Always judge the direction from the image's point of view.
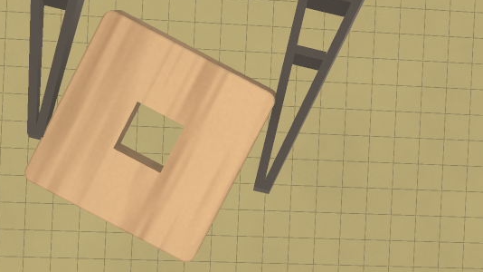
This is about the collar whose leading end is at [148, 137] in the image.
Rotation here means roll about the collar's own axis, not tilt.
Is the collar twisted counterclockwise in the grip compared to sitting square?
No
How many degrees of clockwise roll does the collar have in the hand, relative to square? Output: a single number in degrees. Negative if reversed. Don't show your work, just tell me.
14.3
